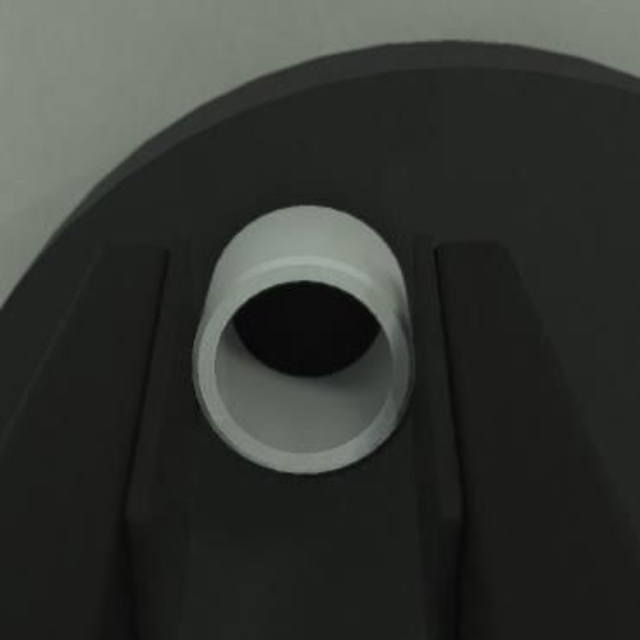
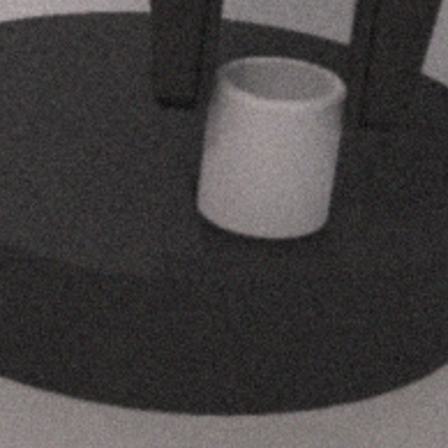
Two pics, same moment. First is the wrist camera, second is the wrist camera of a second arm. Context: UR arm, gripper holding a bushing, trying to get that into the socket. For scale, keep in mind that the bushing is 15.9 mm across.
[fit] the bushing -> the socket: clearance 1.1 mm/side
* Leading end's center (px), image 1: [307, 302]
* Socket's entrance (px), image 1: [310, 371]
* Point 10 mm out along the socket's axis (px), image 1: [308, 411]
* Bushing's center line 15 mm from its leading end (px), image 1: [304, 358]
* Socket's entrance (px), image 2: [261, 197]
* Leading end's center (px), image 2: [261, 208]
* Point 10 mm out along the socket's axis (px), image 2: [271, 125]
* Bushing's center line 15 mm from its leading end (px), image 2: [277, 96]
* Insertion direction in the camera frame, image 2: [-0.03, 0.87, 0.49]
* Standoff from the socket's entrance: 1 mm
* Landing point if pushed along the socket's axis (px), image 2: [260, 218]
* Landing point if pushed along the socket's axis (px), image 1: [308, 297]
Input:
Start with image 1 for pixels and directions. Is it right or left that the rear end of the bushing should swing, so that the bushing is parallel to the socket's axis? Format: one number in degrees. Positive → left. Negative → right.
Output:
0
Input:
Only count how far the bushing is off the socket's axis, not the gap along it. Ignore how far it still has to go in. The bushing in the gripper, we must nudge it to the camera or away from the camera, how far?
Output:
Away from the camera, 6 mm.
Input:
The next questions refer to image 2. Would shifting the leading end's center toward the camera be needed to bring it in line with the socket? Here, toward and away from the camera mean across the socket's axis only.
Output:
No
